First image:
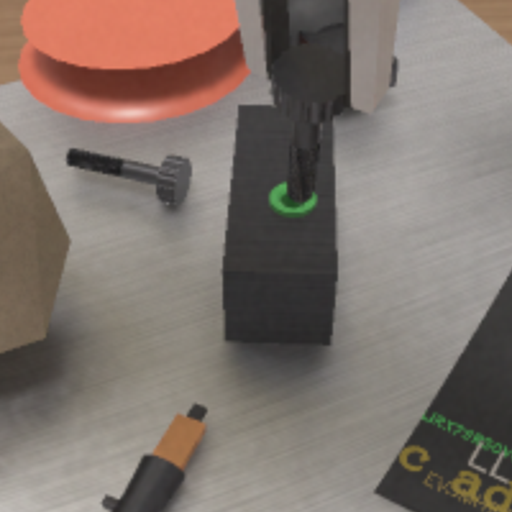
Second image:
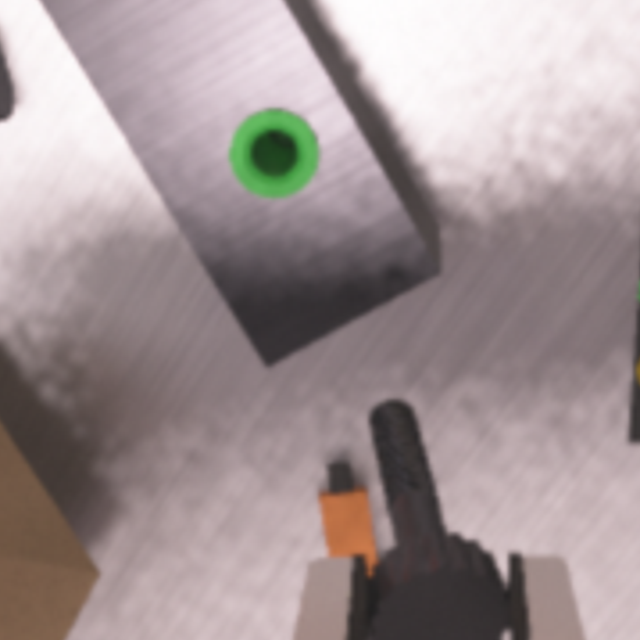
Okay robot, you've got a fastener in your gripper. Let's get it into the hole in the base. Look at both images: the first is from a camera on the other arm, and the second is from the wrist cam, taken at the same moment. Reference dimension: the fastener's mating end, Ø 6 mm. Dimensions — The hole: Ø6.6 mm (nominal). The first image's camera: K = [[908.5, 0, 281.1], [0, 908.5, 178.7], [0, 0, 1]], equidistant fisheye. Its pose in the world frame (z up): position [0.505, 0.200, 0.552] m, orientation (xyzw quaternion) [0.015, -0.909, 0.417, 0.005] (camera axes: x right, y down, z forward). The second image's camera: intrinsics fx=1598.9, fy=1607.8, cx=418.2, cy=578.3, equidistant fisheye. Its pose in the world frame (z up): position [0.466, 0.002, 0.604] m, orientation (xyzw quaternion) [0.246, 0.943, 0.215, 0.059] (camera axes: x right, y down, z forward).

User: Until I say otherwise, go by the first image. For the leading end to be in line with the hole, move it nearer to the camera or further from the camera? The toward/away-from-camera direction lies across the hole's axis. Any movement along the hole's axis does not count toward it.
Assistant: further

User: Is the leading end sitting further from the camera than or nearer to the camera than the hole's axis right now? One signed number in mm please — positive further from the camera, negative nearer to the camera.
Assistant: -30.8

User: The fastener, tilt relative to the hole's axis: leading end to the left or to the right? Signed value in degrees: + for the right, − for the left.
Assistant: -2

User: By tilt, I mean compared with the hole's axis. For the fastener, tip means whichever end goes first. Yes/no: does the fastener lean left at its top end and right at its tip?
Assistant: no

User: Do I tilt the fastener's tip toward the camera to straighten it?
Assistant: Yes.

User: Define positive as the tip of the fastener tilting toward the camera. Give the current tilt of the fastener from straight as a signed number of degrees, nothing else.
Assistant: -15
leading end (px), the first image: [300, 192]
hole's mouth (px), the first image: [293, 197]
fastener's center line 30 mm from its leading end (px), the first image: [309, 102]
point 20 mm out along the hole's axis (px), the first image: [295, 136]
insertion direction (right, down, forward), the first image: [-0.02, 0.76, 0.65]
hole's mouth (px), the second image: [273, 154]
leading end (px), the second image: [392, 418]
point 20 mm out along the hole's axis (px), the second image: [258, 185]
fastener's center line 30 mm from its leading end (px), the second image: [429, 573]
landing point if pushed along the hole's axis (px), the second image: [396, 345]
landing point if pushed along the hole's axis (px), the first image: [295, 285]
